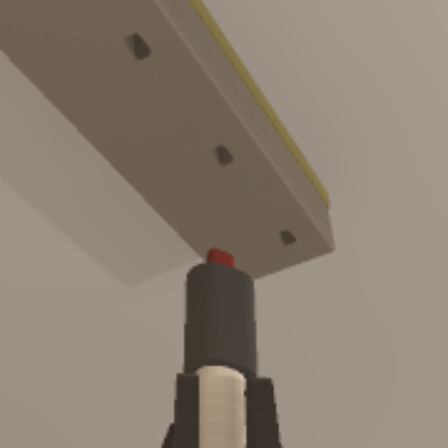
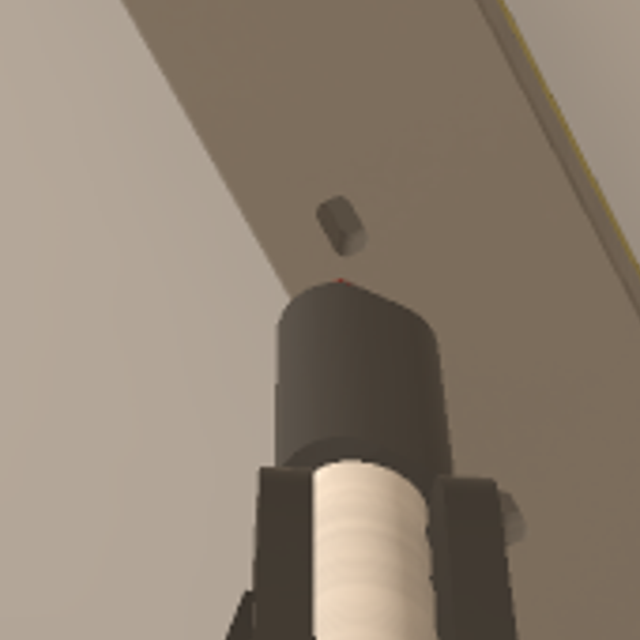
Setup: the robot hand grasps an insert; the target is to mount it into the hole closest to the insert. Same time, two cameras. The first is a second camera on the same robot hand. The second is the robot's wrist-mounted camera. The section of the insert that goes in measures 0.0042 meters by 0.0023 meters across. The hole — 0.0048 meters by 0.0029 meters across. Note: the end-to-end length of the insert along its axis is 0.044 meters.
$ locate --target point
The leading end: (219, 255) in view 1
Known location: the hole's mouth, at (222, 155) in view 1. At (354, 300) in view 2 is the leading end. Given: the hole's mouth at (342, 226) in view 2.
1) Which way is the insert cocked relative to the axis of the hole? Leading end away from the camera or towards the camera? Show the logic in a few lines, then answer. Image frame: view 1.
If it were straight, the insert would be seen about 54° from end-on
It's seen about 45° from end-on
Its back end leans 54 - 45 = 9° towards the camera, so its leading end points away from the camera
So: Away
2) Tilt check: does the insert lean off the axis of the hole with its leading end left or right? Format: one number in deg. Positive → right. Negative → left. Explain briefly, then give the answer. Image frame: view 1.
Leading end at (219, 255)
30 mm back along its center line: (220, 411)
If it were straight, that would be at (238, 427)
The difference has a component of 15.1 px left
At about 7.25 px/mm, that's 15.1 / 7.25 = 2.1 mm
Its back end leans asin(2.1 / 30) = 4° that way, so its leading end points right
So: +4
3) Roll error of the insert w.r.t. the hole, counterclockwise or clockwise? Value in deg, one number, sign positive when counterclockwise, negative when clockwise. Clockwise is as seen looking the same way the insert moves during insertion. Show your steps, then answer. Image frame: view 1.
Across its leading end, its midline runs from (208, 250) to (231, 259)
Matched to the hole, that would run from (213, 247) to (225, 263)
So it's rolled about 34° counterclockwise
So: +34
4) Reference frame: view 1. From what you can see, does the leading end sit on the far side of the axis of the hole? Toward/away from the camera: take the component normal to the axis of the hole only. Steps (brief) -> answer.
View 1: leading end at (219, 255), hole at (222, 155)
View 2: leading end at (354, 300), hole at (342, 226)
Let g be the gap along the axis, d the offset away from view 1's camera, and s the offset to the right in view 1
s ≈ -2.1 mm
In view 1 it looks 15.3 mm out along the axis: 0.74 g + 0.68 d + 0.01 s = 15.3
In view 2 it looks 4.7 mm out along the axis: 0.31 g - 0.91 d + 0.26 s = 4.7
Solving: g = 19.8 mm, d = 1.0 mm
So: Yes
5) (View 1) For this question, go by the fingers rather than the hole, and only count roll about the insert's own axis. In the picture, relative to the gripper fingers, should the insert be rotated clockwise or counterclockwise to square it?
It should be rotated counterclockwise.
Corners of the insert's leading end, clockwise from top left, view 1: (211, 246), (235, 255), (228, 264), (204, 255)
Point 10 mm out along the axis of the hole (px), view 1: (227, 201)
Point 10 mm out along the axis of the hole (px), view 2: (334, 269)
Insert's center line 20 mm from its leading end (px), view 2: (363, 462)
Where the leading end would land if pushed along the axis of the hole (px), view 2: (369, 212)
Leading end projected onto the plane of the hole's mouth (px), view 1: (209, 161)
